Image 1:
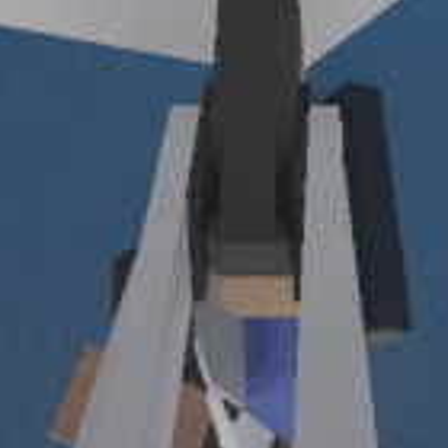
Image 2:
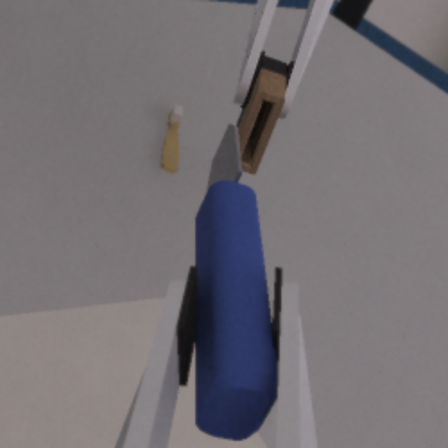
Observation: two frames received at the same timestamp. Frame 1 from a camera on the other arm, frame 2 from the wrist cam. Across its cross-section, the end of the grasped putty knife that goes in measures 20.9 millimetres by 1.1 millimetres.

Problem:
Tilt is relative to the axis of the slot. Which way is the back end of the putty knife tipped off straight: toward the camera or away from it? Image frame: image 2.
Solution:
The back end is tipped away from the camera.

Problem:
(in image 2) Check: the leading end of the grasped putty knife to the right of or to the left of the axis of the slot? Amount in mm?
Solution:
10.0 mm left

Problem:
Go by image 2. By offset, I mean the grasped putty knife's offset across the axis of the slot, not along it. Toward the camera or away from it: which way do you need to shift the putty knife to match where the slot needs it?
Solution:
Away

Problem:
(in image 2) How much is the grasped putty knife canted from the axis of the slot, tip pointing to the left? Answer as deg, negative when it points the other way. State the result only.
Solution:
8

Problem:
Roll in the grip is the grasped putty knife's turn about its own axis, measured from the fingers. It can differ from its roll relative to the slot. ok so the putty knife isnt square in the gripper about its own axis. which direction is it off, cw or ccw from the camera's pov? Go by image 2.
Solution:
cw

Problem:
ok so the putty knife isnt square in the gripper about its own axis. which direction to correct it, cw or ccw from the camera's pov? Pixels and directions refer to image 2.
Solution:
ccw

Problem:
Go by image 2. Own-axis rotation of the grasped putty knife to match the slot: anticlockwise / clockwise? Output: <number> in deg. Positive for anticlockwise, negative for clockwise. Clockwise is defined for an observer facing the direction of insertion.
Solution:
3

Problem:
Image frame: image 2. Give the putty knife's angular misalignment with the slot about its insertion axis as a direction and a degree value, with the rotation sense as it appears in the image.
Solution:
clockwise 3 deg

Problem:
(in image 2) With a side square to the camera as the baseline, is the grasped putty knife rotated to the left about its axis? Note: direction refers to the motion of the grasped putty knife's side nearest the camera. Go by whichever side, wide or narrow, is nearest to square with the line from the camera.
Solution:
No

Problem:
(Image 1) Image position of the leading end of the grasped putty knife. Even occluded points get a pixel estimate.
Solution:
(196, 291)

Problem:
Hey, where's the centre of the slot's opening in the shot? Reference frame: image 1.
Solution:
(268, 196)

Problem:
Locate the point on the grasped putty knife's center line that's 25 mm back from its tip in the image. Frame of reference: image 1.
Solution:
(234, 328)

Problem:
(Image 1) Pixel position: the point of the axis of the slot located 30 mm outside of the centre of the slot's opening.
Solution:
(278, 259)

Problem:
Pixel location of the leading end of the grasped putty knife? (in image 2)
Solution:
(221, 142)

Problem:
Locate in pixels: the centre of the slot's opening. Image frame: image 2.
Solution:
(256, 133)

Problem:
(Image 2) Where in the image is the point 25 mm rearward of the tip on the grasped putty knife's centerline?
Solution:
(224, 193)

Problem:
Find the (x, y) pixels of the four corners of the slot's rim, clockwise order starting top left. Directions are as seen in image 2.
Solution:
(263, 101), (273, 104), (249, 165), (239, 162)

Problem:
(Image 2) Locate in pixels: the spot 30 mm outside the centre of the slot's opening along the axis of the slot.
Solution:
(250, 180)

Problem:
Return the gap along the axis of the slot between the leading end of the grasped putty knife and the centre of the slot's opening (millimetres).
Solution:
24.4

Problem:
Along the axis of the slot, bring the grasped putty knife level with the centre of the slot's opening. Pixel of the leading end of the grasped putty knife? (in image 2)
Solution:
(229, 107)

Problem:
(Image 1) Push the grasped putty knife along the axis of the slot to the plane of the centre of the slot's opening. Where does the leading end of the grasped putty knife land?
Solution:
(178, 242)

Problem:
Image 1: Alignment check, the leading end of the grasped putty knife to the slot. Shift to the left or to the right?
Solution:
Right

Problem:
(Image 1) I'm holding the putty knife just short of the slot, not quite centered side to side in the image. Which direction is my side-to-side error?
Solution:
Leftward.
